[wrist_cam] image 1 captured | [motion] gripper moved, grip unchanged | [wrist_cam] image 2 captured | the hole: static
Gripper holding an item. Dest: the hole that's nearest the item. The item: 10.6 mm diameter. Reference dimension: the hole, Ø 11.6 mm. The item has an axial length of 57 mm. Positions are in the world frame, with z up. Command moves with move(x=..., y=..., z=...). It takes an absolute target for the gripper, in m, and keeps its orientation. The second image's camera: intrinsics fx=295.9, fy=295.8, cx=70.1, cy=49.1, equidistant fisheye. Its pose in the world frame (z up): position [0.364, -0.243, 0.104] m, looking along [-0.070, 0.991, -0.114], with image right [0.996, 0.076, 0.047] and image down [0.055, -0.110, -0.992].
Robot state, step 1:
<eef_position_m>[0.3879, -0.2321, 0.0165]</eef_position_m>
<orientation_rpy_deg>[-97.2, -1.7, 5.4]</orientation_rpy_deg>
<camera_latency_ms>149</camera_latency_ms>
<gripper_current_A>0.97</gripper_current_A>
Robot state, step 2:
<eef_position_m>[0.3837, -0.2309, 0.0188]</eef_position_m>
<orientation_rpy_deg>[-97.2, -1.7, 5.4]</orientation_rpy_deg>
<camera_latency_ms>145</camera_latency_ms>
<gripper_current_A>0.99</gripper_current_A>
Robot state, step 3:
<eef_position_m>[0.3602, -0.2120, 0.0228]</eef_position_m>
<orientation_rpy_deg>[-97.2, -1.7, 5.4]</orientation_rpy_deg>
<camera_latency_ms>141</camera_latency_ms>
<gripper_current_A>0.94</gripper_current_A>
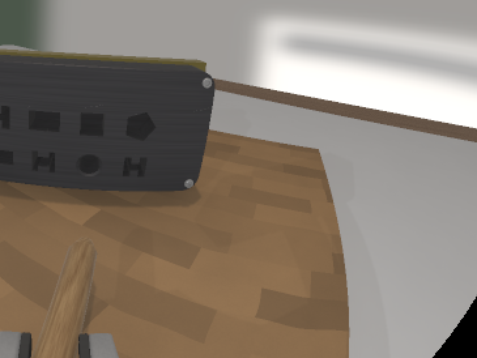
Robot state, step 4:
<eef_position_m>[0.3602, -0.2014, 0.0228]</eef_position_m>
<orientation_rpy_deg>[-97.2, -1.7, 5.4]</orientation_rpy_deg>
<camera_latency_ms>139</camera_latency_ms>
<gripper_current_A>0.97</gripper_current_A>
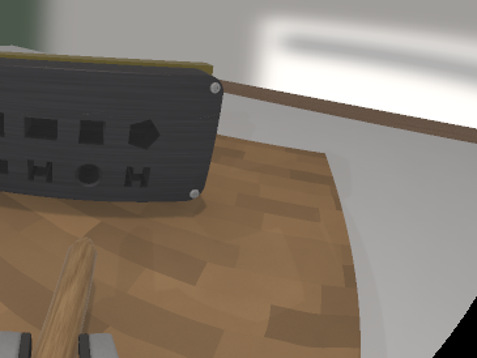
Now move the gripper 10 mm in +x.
move(x=0.3702, y=-0.2014, z=0.0228)
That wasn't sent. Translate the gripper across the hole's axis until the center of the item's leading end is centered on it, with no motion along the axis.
move(x=0.3602, y=-0.2014, z=0.0279)
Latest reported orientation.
[-97.2, -1.7, 5.4]
